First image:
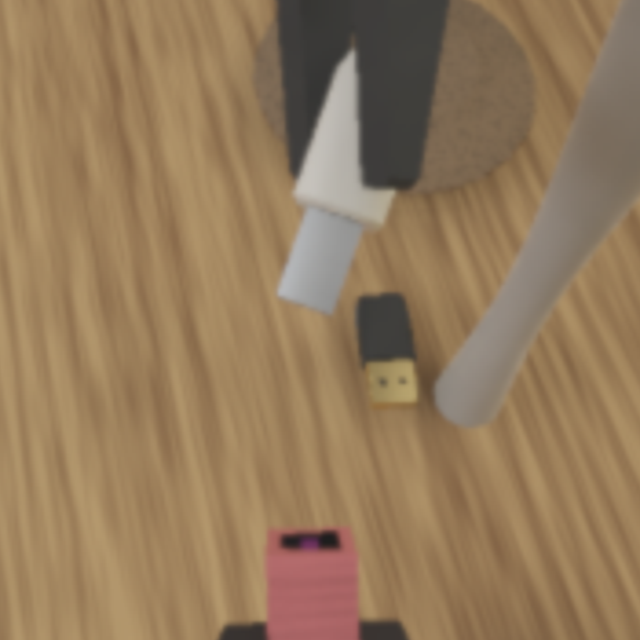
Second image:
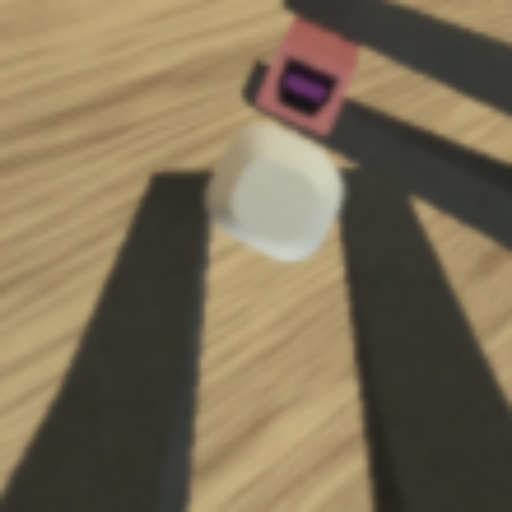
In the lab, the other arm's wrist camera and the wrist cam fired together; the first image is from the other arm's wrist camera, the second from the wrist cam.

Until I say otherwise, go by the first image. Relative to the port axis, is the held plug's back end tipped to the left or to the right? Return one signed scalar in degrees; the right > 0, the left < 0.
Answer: +21
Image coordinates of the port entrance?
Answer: x=310, y=540
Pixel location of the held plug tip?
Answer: x=303, y=306
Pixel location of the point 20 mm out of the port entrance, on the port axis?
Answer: x=306, y=391
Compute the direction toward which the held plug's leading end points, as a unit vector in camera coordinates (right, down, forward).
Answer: [-0.34, 0.93, 0.13]
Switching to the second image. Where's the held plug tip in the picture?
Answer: x=274, y=171
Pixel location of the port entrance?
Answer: x=304, y=89
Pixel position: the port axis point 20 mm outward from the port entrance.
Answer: x=286, y=138
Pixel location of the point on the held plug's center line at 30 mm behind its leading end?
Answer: x=274, y=195
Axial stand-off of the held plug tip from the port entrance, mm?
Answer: 31.0 mm
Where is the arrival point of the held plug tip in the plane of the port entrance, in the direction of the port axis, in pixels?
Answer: x=303, y=89
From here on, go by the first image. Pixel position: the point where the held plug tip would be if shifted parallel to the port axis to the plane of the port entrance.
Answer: x=309, y=540
